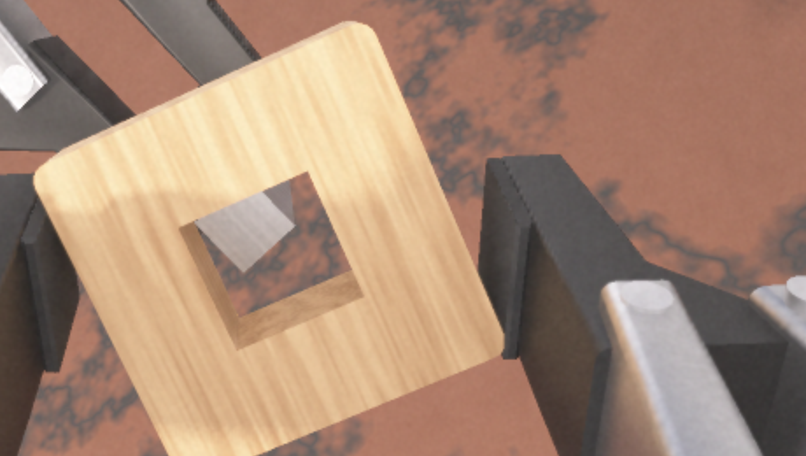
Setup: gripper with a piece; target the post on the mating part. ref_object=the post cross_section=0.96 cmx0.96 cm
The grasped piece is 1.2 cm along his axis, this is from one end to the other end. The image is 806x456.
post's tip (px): [244, 224]
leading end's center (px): [271, 237]
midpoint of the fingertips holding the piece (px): [274, 229]
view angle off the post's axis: 14 degrees
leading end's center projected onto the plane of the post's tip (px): [270, 228]
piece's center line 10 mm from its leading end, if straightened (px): [271, 257]

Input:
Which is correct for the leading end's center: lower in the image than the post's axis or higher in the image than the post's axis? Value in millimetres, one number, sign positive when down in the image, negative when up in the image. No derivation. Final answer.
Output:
0.5

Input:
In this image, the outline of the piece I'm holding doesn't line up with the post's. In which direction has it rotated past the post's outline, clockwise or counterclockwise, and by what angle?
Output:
Clockwise, 19°.

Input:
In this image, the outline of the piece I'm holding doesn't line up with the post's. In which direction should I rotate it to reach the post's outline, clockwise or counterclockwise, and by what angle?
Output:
Counterclockwise, 19°.

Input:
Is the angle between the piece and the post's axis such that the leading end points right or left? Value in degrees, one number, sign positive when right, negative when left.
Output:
0

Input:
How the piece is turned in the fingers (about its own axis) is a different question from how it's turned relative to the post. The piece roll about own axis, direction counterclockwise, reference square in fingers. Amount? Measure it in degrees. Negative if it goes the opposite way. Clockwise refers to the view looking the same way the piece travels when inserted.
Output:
22

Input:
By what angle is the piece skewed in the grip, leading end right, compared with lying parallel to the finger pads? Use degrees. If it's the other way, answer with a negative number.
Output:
0
